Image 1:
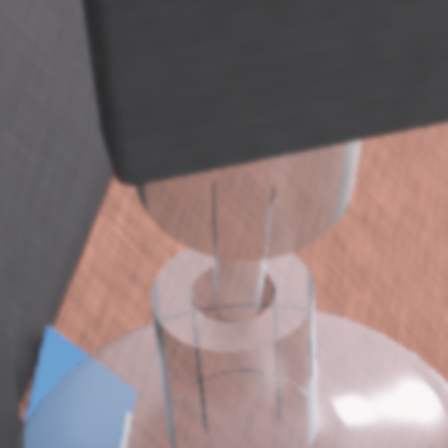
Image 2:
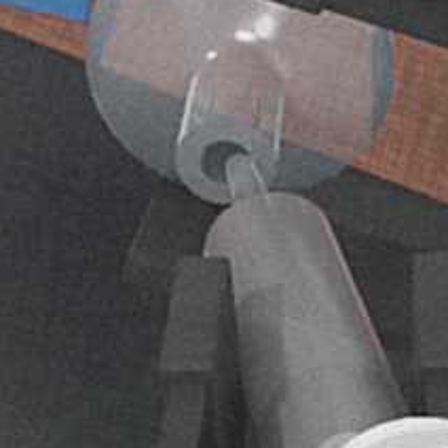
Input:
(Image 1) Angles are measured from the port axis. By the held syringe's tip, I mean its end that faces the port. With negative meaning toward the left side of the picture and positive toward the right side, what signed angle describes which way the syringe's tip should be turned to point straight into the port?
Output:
+3°
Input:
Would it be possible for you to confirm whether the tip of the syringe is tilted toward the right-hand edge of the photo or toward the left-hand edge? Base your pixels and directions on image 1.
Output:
It is tilted toward the left-hand edge.
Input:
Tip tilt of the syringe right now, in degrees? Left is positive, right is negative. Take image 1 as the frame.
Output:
+3°
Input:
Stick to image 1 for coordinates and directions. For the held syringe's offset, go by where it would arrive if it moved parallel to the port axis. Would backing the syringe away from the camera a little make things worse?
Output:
No
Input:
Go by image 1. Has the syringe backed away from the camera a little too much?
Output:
No
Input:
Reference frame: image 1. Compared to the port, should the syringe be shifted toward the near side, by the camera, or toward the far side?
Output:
Toward the far side, 1.8 mm.
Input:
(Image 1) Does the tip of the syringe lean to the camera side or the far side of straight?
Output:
It leans to the far side, by 15°.
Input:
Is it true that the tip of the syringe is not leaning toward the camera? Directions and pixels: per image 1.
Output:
Yes
